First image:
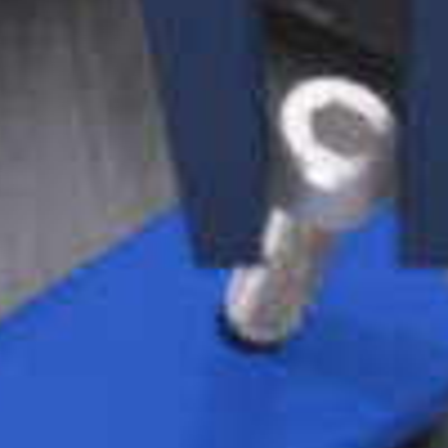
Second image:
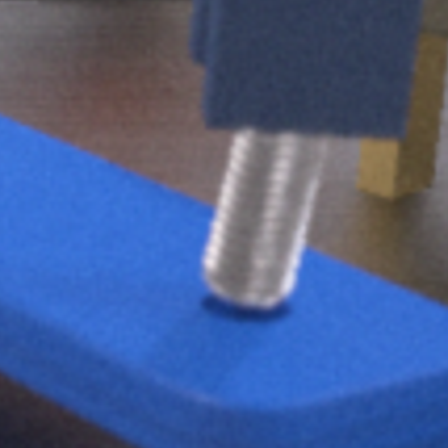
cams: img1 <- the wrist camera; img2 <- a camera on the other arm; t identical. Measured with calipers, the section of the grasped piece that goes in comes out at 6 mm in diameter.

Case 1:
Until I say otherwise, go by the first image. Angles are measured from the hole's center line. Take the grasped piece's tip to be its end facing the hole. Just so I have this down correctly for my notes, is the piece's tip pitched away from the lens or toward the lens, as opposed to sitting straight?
Toward
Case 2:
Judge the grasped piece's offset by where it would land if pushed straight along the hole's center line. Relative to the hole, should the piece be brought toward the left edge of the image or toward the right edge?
It should be brought toward the left edge.
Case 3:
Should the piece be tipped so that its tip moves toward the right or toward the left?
Its tip should move toward the right.
